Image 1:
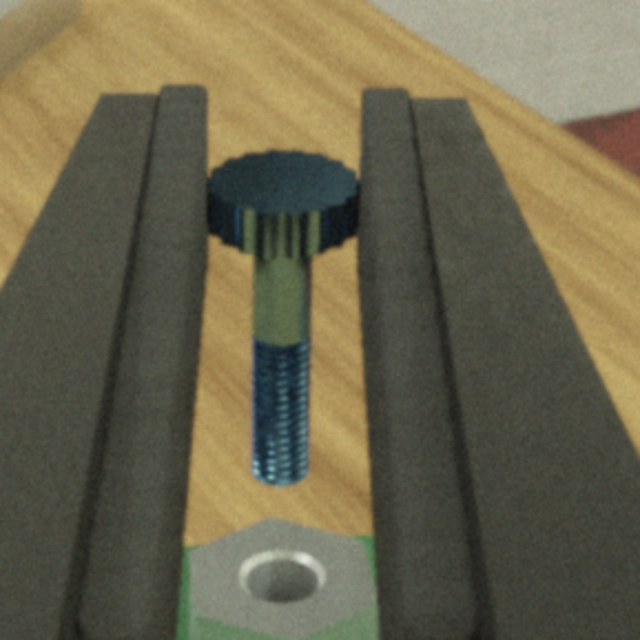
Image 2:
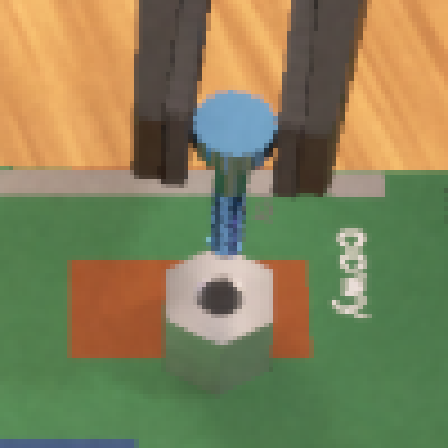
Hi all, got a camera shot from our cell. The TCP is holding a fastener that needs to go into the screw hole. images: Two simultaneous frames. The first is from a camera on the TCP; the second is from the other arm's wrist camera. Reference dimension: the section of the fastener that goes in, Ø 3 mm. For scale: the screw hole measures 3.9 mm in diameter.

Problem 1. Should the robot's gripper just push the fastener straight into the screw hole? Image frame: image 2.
Yes. It's lined up and straight, so push it straight in.
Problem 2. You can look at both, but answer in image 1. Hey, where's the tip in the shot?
(279, 471)
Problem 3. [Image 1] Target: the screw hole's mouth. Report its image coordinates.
(282, 576)
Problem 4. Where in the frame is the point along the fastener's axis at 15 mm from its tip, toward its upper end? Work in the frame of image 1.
(283, 203)
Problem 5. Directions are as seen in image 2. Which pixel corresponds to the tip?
(225, 245)
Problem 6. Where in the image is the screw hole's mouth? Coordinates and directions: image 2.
(220, 295)
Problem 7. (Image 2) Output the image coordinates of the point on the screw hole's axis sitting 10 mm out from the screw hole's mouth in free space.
(225, 222)
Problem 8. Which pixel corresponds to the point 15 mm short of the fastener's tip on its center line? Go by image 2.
(234, 132)
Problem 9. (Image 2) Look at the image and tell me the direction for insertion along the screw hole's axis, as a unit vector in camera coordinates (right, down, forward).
[-0.07, 0.77, 0.63]
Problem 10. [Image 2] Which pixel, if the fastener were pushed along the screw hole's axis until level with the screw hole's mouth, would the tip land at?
(222, 293)
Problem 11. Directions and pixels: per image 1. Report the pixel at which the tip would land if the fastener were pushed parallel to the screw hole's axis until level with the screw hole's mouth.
(278, 578)
